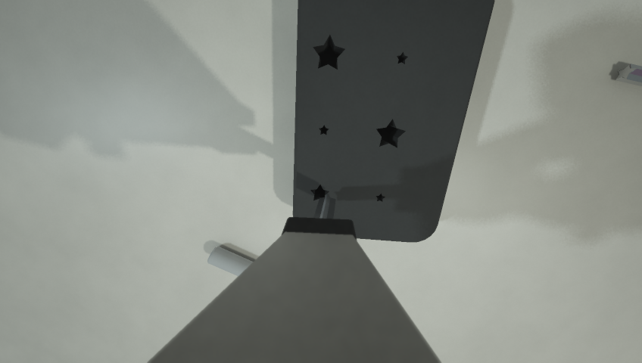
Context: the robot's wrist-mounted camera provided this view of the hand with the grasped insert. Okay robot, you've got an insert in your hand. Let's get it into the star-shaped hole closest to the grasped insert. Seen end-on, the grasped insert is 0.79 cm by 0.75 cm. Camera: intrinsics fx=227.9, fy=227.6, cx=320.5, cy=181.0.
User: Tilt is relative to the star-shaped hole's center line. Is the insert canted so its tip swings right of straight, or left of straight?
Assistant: Right

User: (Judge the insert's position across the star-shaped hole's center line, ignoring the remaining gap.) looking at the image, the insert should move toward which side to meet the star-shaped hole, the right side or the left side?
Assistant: the left side
